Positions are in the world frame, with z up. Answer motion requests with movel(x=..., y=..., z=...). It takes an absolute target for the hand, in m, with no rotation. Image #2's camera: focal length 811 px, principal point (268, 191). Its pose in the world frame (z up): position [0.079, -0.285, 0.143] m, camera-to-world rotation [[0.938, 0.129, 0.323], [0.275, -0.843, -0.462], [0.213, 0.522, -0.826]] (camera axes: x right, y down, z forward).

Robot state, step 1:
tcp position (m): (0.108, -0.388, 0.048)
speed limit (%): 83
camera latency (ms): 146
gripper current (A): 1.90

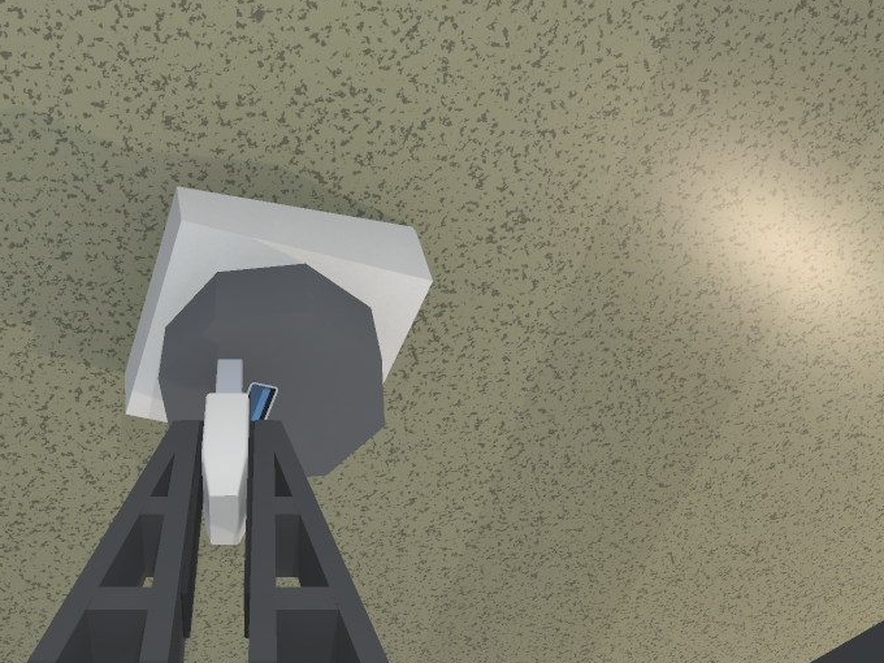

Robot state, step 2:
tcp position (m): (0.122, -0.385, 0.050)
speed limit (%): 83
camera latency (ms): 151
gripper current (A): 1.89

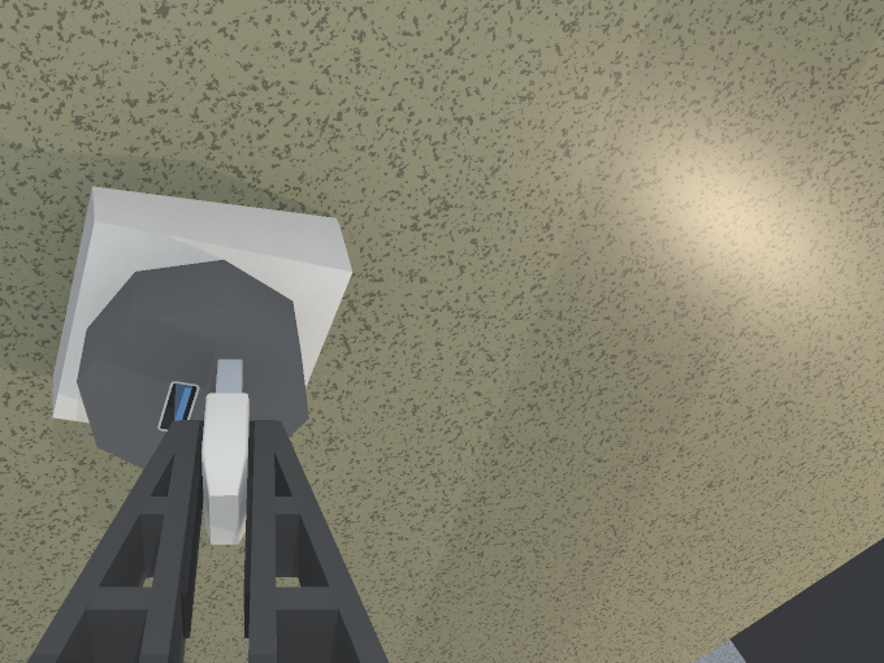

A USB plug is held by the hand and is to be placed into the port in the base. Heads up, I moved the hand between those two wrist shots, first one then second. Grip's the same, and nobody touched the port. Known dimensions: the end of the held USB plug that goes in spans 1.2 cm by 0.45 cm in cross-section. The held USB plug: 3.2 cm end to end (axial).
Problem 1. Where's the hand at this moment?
(0.122, -0.385, 0.050)
